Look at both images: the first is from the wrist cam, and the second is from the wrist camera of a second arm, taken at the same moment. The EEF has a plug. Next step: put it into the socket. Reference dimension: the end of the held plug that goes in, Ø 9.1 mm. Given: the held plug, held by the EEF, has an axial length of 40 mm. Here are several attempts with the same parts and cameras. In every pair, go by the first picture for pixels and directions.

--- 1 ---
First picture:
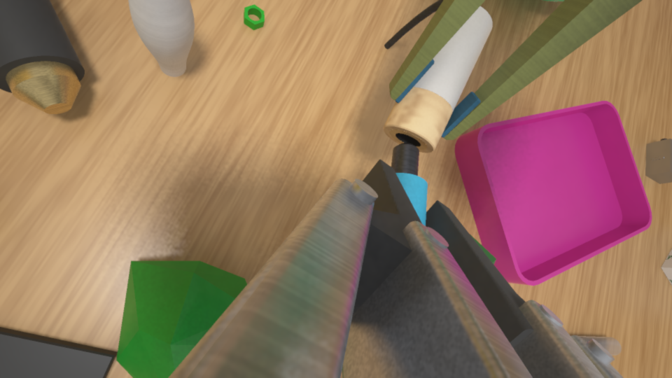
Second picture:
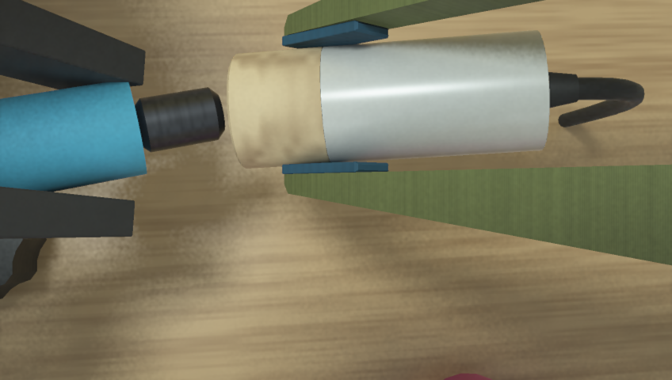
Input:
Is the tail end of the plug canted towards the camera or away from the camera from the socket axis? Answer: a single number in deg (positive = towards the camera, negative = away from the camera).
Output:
17

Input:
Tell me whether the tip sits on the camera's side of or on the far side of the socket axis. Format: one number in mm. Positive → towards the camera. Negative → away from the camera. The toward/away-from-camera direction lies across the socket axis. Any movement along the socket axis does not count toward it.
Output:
1.2

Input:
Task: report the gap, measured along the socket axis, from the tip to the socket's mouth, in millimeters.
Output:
3.2 mm

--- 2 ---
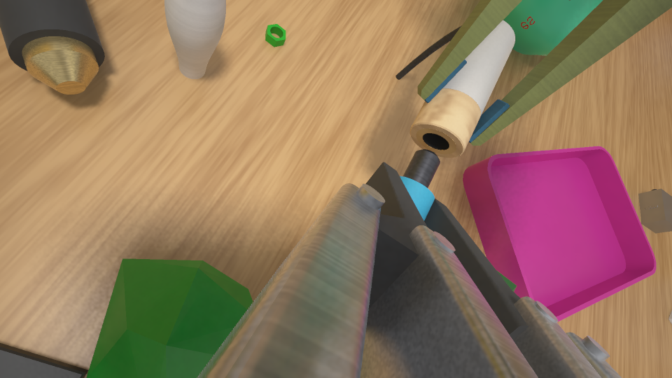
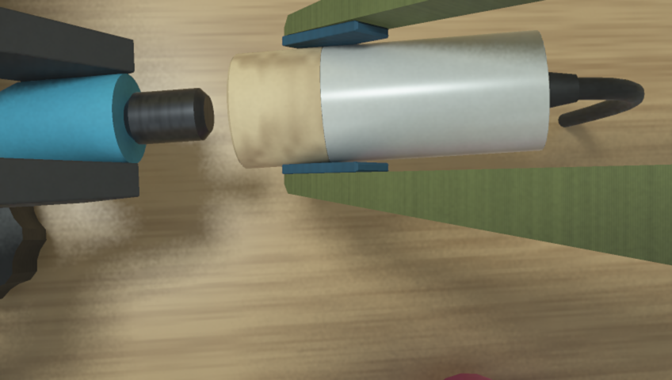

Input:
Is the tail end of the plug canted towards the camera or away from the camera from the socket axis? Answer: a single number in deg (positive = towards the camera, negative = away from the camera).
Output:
0

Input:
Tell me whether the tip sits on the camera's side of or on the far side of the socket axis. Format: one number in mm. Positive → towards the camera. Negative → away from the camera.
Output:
0.0

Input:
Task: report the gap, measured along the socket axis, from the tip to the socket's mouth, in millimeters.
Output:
5.6 mm

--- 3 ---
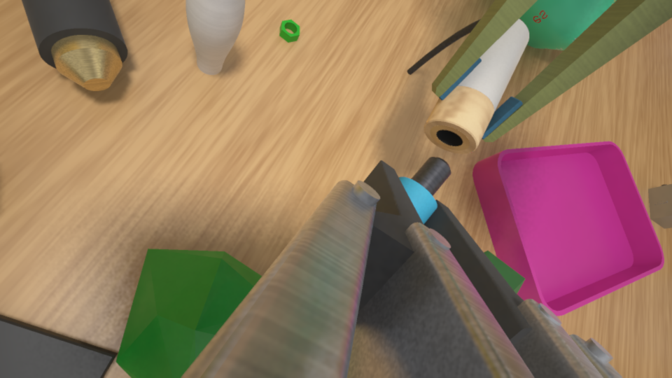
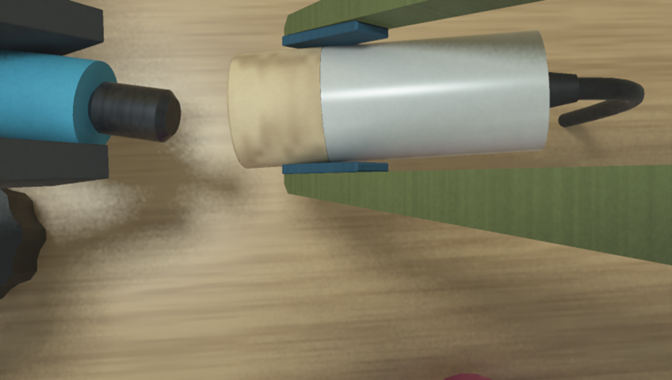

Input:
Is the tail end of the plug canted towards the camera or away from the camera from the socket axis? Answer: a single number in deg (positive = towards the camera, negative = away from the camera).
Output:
3

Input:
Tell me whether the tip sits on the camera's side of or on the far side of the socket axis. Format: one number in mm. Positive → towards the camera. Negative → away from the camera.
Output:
1.9

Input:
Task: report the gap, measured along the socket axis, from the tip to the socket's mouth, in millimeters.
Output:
11.1 mm

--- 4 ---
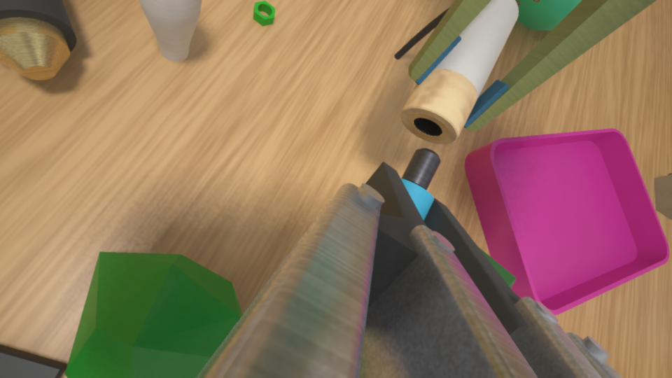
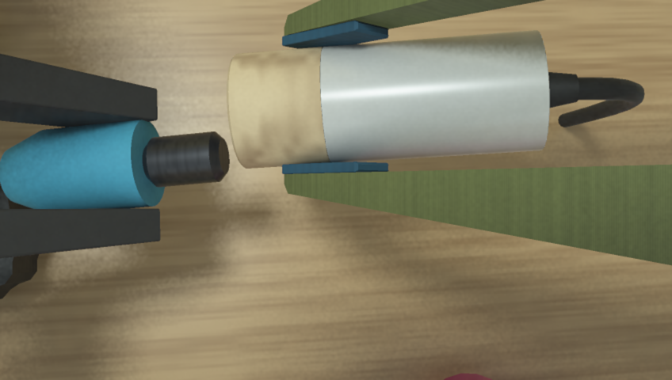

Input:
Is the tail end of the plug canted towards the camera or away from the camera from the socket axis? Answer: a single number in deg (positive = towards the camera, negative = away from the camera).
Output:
-2

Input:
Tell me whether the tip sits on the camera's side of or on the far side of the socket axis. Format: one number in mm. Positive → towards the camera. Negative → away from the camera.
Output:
-7.1

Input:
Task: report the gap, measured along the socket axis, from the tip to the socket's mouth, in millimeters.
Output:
4.5 mm

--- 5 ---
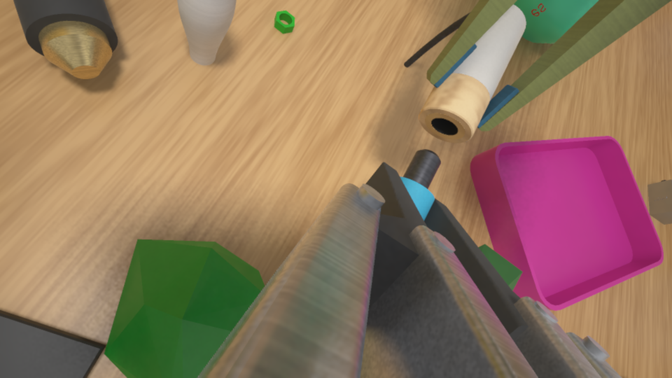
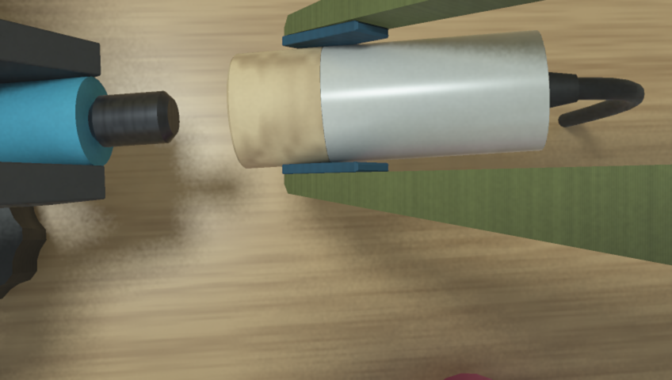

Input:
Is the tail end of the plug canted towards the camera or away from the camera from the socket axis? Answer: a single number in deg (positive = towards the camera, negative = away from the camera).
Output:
0

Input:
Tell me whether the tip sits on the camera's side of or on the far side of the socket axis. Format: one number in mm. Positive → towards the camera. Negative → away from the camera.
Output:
0.0

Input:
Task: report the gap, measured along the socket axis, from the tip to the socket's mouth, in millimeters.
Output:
11.9 mm
